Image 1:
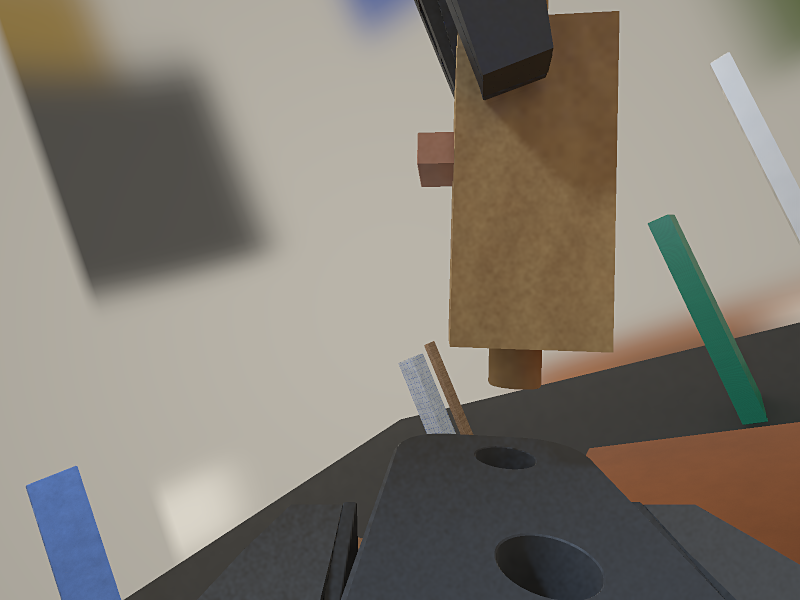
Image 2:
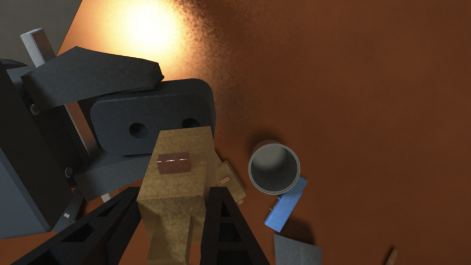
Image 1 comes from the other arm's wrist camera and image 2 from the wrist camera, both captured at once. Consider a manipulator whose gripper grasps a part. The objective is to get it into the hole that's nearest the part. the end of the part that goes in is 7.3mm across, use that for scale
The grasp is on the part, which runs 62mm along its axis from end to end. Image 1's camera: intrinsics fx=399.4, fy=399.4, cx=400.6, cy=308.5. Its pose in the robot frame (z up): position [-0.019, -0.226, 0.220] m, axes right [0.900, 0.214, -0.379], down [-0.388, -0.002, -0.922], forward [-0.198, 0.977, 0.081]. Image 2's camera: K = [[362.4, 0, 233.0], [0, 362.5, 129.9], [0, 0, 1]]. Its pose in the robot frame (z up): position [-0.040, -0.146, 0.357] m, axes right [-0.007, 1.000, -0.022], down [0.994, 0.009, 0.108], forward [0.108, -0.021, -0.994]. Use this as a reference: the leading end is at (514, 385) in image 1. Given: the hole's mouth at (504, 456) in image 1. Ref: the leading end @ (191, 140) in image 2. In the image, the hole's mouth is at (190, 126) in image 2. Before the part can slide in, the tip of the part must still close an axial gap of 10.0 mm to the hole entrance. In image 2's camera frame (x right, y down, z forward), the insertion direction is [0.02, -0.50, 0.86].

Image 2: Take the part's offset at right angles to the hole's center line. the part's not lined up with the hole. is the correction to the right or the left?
to the left
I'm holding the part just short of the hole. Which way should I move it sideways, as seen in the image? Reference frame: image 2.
Left.
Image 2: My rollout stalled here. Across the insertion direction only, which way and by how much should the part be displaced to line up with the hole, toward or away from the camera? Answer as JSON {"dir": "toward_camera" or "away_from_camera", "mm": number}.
{"dir": "toward_camera", "mm": 0.7}
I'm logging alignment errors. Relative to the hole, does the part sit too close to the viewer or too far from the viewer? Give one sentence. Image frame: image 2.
It sits too far from the viewer.
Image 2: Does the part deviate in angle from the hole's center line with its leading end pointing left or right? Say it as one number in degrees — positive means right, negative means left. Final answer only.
-1
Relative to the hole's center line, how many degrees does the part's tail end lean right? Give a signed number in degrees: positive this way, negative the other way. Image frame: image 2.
+1
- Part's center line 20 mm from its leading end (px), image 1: (517, 245)
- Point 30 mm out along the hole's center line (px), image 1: (509, 243)
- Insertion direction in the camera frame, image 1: [-0.02, 1.00, 0.01]
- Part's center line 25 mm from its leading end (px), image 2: (183, 178)
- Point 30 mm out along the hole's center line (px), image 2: (180, 167)
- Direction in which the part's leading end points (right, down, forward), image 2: [0.00, -0.50, 0.86]
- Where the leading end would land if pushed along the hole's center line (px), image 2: (193, 128)
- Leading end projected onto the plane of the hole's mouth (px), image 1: (512, 454)
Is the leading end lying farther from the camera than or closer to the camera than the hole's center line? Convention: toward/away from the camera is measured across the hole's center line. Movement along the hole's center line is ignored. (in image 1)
Farther
